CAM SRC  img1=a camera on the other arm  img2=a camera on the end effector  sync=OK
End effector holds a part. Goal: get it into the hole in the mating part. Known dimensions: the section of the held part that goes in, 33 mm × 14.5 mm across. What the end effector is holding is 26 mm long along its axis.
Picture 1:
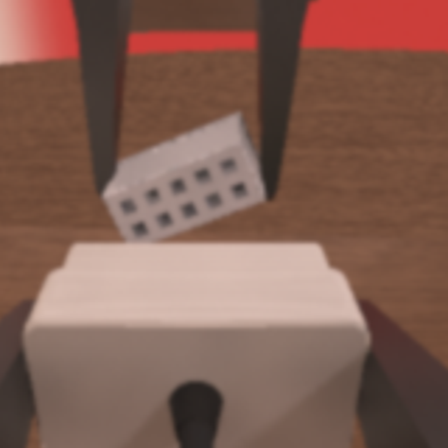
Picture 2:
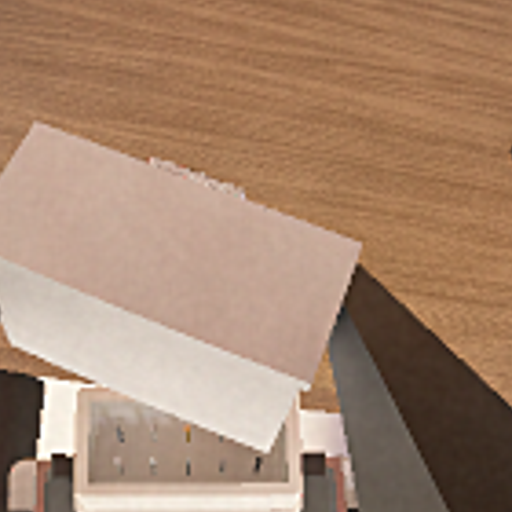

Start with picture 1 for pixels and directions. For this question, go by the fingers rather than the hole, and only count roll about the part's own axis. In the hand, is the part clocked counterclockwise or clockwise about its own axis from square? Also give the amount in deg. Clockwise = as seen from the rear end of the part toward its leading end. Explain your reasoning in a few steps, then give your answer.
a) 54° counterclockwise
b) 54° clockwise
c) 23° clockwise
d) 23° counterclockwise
Across its leading end, its midline runs from [116, 225] to [253, 171]
Square in the fingers, that would run from [109, 198] to [258, 200]
So it's rolled about 23° clockwise
Answer: c

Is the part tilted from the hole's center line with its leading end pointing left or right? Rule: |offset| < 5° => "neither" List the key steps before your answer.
Leading end at [183, 198]
20 mm back along its center line: [188, 170]
If it were straight, that would be at [184, 170]
The difference has a component of 3.3 px right
At about 4.03 px/mm, that's 3.3 / 4.03 = 0.8 mm
Its rear end leans asin(0.8 / 20) = 2° that way, so its leading end points left
Answer: neither

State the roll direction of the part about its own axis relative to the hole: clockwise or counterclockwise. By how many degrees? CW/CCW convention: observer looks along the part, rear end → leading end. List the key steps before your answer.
Across its leading end, its midline runs from [116, 225] to [253, 171]
Matched to the hole, that would run from [109, 198] to [258, 200]
So it's rolled about 23° clockwise
Answer: 23° clockwise

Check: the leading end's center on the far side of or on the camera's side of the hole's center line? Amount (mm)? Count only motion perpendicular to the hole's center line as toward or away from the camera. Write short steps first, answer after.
Picture 1: leading end at [183, 198], hole at [196, 299]
Picture 2: leading end at [160, 347], hole at [187, 441]
Let g be the gap along the axis, d the offset away from picture 1's camera, and s the offset to the right in picture 1
s ≈ -2.8 mm
In picture 1 it looks 22.0 mm out along the axis: 0.49 g - 0.87 d - 0.02 s = 22.0
In picture 2 it looks 11.4 mm out along the axis: 0.26 g + 0.97 d = 11.4
Solving: g = 44.5 mm, d = -0.2 mm
Answer: 0.2 mm to the camera's side

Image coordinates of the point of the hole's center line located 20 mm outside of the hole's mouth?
[196, 246]

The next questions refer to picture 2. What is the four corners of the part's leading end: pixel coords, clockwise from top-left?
[65, 248], [310, 346], [267, 454], [11, 345]

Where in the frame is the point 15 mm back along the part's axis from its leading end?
[161, 294]

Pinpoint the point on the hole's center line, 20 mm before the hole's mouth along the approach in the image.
[186, 406]

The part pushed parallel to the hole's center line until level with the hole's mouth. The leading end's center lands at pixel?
[170, 443]

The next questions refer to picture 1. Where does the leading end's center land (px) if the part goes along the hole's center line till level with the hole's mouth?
[178, 297]
